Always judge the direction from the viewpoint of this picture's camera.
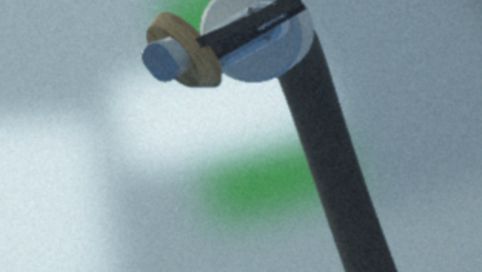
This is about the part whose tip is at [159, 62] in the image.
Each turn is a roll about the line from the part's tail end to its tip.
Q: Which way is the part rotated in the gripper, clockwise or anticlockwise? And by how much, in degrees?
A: Anticlockwise, 9°
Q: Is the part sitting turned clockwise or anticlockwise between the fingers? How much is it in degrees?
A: Anticlockwise, 9°
